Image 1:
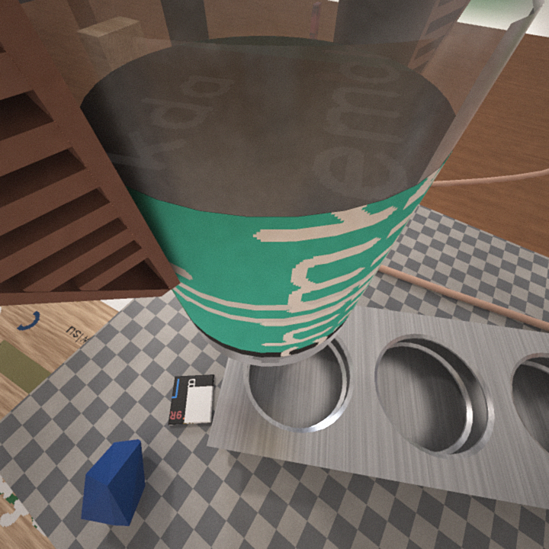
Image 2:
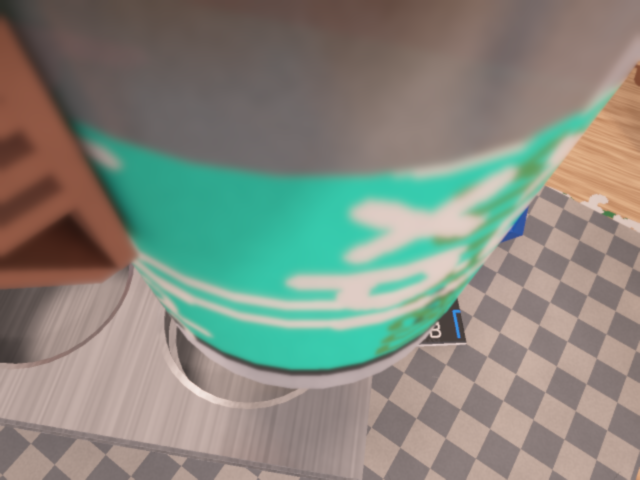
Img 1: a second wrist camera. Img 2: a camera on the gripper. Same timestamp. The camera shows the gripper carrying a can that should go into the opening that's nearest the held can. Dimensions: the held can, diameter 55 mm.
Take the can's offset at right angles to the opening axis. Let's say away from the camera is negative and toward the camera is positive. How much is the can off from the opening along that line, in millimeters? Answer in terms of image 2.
+15 mm
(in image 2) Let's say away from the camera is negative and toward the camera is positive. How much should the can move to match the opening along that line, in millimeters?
-15 mm
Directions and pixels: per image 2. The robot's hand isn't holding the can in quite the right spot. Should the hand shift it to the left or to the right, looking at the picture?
It should shift it to the left.
